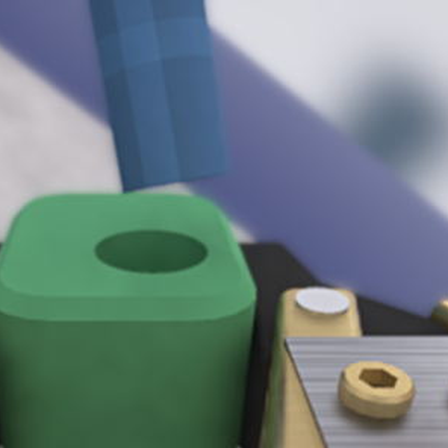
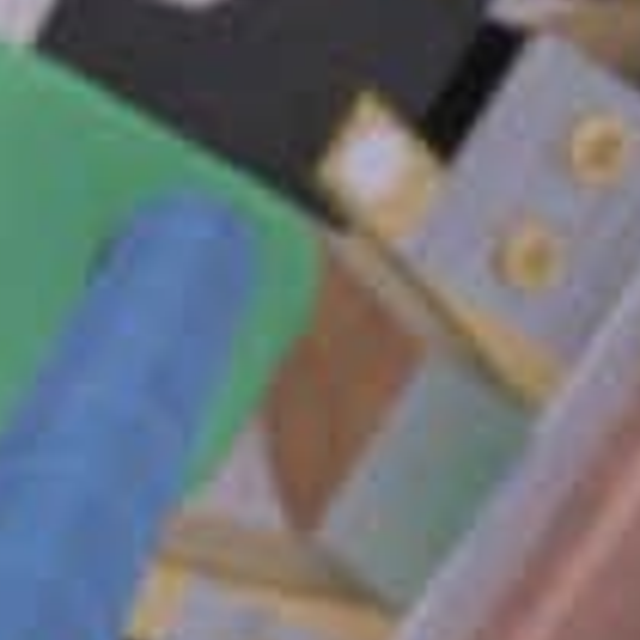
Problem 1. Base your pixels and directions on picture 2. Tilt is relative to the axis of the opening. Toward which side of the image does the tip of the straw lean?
Right

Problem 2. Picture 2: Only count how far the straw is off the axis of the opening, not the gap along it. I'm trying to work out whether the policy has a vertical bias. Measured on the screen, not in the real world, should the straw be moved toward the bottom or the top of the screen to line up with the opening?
Bottom

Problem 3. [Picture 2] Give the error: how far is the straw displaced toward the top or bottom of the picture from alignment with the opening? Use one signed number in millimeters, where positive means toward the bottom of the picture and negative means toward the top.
-2.6 mm

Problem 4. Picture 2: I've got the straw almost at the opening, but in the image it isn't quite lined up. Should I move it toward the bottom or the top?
bottom
